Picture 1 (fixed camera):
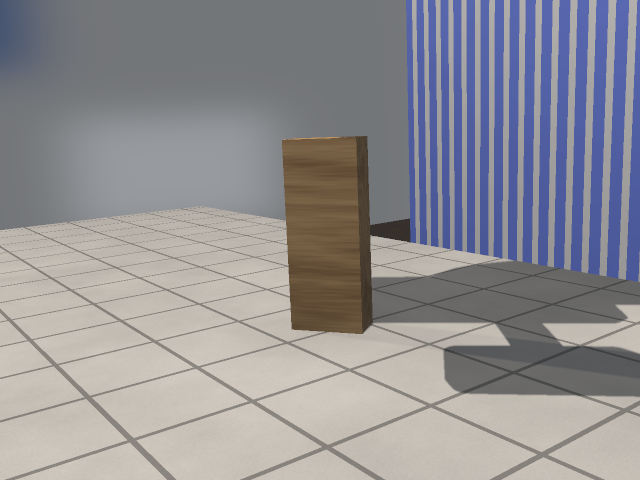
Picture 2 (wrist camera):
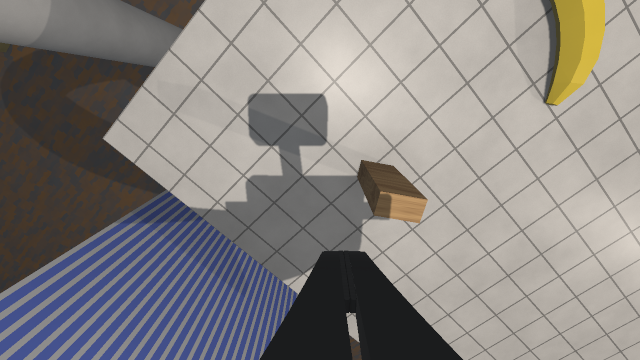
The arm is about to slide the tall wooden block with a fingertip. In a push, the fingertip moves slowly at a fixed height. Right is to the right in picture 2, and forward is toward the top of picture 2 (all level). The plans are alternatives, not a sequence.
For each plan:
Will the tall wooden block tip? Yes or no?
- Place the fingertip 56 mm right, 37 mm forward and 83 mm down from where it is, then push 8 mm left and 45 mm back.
Yes
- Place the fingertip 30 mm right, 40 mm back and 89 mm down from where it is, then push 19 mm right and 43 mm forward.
Yes
